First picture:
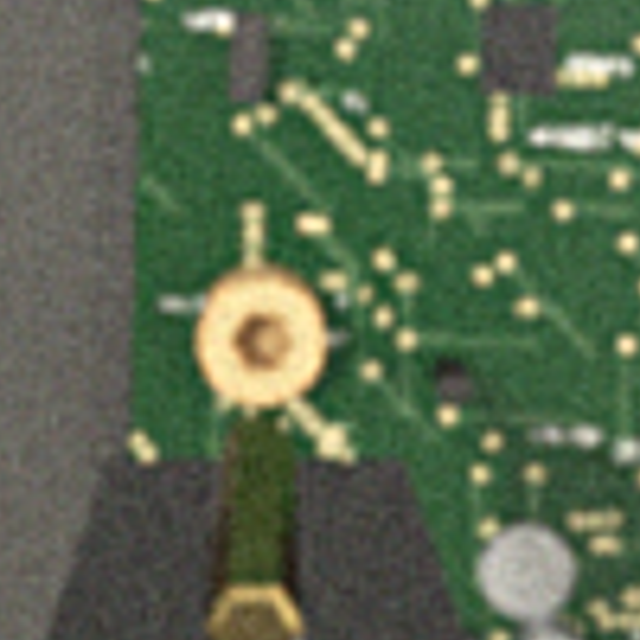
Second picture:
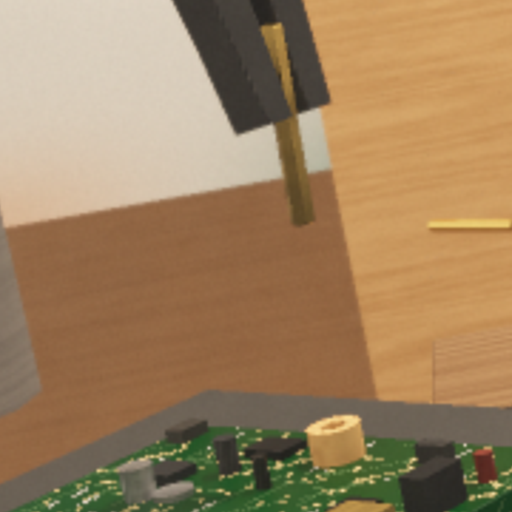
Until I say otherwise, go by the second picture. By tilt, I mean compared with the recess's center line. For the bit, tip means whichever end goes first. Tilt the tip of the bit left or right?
Right
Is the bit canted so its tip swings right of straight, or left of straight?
Left
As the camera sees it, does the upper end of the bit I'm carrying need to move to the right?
No
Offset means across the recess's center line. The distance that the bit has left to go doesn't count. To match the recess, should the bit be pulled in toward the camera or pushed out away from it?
Pushed out
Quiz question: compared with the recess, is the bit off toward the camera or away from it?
Toward it
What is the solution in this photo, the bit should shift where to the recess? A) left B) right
A
